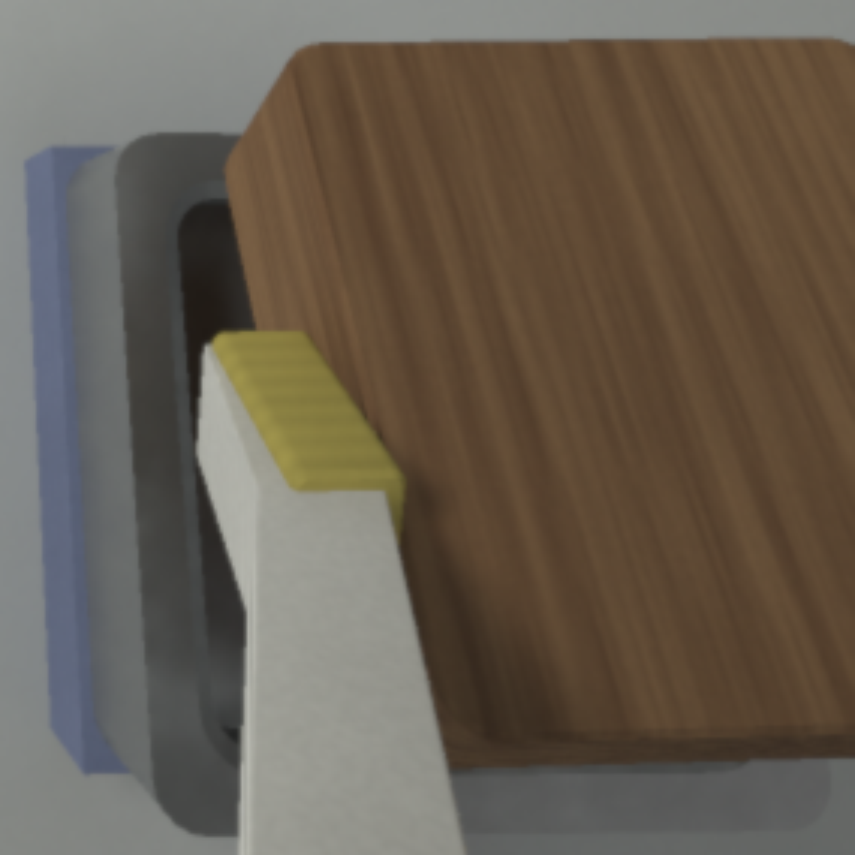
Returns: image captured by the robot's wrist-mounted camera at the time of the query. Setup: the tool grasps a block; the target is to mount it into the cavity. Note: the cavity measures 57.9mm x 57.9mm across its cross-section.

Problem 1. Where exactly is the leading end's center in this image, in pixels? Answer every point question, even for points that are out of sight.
(568,415)
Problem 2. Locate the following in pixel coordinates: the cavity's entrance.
(455,461)
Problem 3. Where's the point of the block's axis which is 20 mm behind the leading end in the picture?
(673,349)
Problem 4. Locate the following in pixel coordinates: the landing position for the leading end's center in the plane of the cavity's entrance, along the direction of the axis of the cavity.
(440,400)
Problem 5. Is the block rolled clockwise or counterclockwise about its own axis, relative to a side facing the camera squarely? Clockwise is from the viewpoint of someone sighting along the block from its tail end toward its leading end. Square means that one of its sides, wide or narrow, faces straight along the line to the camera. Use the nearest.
Clockwise
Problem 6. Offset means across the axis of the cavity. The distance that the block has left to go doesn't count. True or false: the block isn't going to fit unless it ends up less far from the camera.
False
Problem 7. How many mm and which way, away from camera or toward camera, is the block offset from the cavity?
1.8 mm toward the camera.
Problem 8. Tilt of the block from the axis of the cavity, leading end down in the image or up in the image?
Down
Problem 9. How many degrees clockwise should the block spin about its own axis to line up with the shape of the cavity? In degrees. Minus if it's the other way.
1
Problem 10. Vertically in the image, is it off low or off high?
High
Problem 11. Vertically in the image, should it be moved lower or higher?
Lower
